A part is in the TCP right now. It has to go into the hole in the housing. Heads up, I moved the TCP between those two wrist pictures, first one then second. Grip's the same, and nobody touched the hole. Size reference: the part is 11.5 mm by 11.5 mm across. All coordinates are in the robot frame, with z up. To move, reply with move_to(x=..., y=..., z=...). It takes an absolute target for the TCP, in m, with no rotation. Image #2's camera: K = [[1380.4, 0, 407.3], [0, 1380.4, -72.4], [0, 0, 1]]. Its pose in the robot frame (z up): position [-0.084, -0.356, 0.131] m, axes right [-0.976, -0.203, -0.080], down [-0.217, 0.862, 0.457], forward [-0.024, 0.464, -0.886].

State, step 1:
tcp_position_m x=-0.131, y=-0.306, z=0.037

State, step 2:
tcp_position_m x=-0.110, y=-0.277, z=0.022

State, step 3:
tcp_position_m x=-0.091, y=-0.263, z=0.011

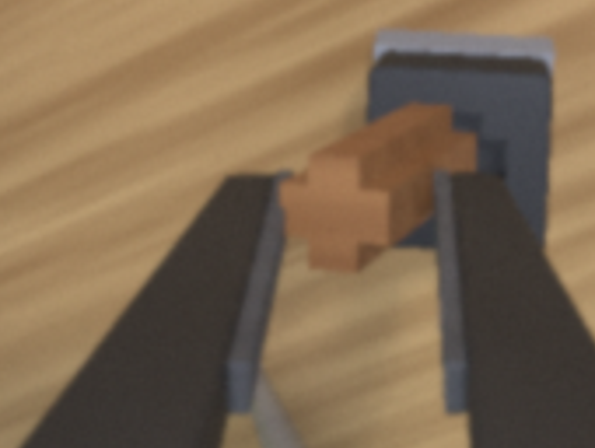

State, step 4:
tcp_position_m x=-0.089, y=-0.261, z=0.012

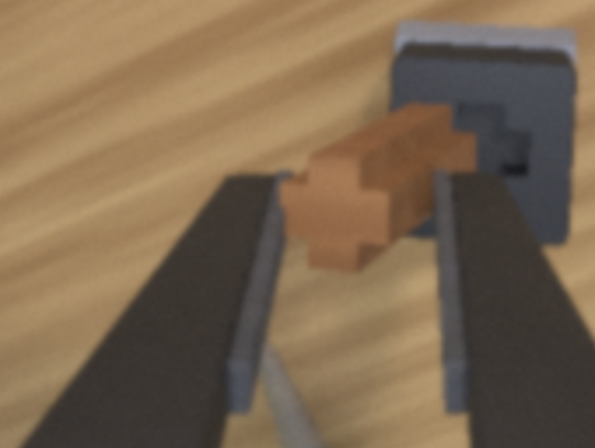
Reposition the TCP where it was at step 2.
move_to(x=-0.110, y=-0.277, z=0.022)
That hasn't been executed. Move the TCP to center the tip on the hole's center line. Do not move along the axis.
move_to(x=-0.095, y=-0.262, z=0.012)
